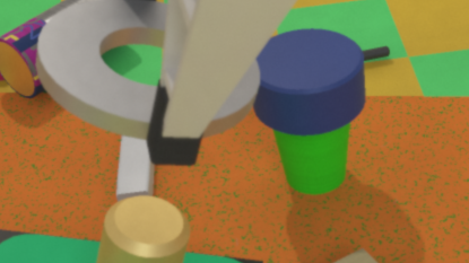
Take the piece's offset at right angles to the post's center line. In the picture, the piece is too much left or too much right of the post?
Too much left
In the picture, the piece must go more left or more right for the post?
More right
